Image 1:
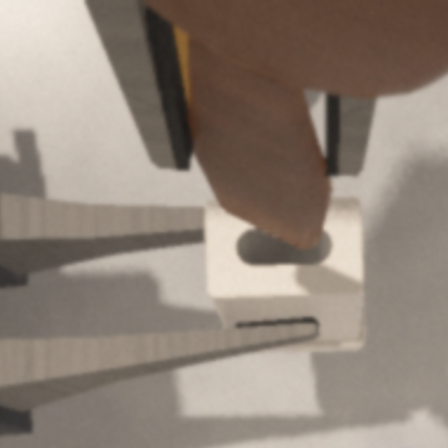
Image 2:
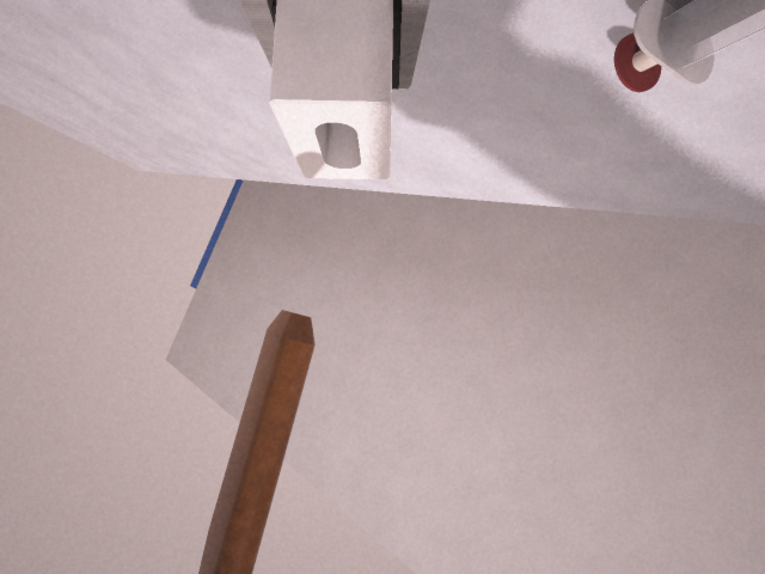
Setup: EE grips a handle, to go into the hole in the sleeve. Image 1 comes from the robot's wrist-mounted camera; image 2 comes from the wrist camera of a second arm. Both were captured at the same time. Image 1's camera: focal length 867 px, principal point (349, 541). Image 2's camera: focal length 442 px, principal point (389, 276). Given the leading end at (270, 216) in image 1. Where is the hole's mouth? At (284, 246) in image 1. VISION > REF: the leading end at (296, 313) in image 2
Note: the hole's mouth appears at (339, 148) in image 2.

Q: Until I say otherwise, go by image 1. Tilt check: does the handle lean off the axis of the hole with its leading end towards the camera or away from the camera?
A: Away
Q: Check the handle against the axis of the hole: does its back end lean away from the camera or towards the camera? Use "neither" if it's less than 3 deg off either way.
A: Towards
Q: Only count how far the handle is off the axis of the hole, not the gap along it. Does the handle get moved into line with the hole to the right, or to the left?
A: right
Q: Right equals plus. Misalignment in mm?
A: -1.3 mm
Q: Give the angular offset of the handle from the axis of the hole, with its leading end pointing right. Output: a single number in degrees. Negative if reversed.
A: 0
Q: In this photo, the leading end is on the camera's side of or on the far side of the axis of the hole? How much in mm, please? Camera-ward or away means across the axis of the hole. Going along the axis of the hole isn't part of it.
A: 6.1 mm to the camera's side
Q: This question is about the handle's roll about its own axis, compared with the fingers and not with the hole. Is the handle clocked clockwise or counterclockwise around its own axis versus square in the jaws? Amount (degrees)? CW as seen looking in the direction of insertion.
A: 23 deg clockwise
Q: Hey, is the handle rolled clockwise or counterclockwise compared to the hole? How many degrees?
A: 27 deg clockwise
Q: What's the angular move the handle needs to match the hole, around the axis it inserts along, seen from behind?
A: 27 degrees counterclockwise
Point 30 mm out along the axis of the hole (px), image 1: (272, 178)
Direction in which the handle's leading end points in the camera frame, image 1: [-0.06, -0.22, 0.97]
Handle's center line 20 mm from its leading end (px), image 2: (262, 430)
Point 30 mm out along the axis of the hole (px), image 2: (332, 310)
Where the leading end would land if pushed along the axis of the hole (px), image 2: (305, 146)
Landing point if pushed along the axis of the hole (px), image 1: (283, 278)
